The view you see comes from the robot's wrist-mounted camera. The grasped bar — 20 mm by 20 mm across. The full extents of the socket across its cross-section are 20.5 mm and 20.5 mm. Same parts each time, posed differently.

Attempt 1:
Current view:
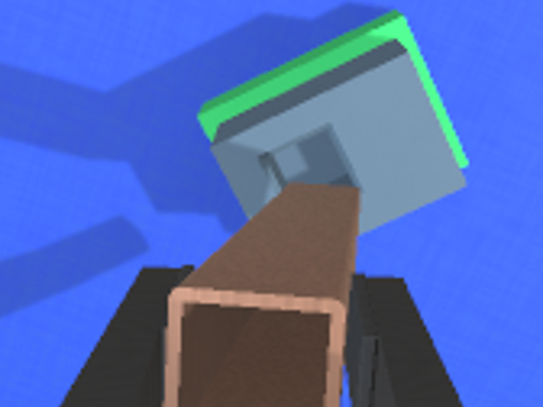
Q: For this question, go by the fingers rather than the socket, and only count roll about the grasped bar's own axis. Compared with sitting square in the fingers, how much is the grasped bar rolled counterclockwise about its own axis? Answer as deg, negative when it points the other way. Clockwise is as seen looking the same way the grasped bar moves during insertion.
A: -1

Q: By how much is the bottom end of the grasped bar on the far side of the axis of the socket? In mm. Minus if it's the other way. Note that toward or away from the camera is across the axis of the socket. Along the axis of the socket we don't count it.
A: 4.9

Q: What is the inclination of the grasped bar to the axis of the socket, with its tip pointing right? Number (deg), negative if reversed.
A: 4

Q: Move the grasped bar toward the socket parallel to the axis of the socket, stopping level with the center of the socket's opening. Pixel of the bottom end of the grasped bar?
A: (318,189)

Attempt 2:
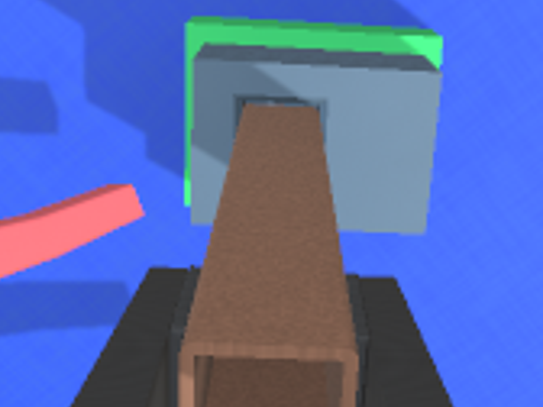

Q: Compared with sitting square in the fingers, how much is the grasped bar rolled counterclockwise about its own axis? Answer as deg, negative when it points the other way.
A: 0

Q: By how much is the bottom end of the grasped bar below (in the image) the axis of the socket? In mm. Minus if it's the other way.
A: 0.0

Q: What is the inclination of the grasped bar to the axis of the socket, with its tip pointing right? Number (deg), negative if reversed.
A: 0

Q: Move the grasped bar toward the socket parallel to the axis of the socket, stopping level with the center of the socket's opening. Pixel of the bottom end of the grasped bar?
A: (279,142)

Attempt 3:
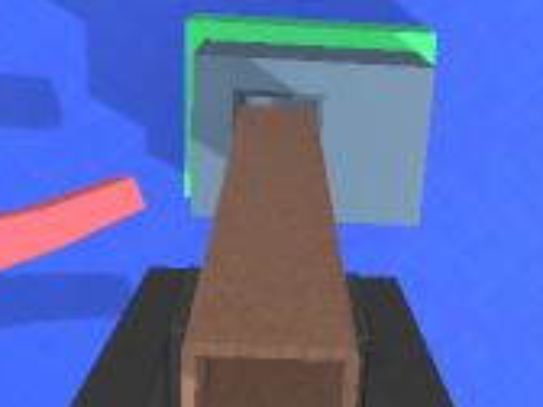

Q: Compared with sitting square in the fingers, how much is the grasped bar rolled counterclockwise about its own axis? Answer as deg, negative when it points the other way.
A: 0

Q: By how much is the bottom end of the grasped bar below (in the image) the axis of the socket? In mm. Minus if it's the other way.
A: 0.1

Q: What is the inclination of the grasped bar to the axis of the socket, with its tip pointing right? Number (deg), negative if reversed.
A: 0

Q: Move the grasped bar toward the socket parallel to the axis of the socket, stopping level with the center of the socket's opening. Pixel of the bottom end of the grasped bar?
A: (276,136)

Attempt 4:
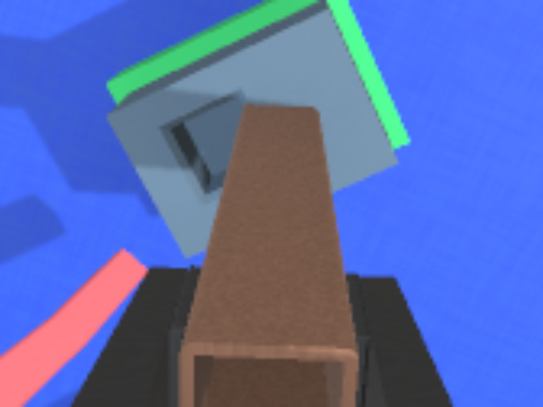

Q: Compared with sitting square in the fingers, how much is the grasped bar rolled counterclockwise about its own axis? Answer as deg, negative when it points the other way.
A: 0

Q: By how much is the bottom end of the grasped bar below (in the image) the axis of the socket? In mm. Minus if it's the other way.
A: -1.8

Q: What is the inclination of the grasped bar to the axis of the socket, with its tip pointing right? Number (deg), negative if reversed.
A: -1

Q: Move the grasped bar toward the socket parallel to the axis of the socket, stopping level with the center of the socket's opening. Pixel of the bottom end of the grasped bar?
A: (279,141)

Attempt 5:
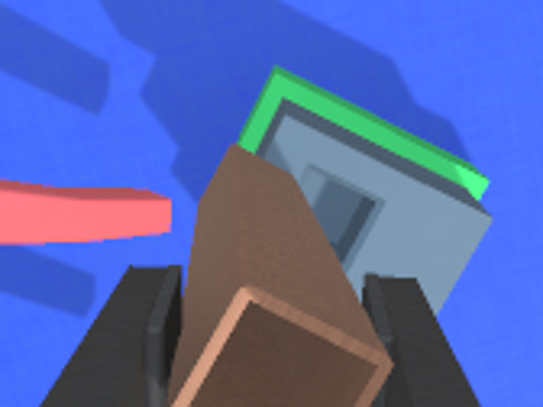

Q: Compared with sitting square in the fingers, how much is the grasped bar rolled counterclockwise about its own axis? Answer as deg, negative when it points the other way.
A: -27

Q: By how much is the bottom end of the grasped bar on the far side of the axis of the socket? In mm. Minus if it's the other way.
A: -10.3

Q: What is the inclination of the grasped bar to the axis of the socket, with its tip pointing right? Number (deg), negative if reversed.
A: -3

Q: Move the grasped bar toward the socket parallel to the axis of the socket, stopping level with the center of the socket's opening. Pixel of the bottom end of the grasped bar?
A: (247,189)

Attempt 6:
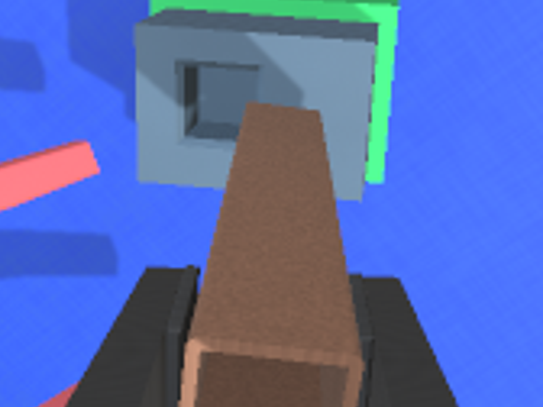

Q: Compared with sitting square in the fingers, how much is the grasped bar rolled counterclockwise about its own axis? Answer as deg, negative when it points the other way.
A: -5

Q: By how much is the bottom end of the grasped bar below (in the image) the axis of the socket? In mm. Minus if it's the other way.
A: 6.9

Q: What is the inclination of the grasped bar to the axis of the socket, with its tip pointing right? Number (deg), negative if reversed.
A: -7

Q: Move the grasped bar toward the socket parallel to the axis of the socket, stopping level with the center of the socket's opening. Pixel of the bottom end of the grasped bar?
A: (284,132)
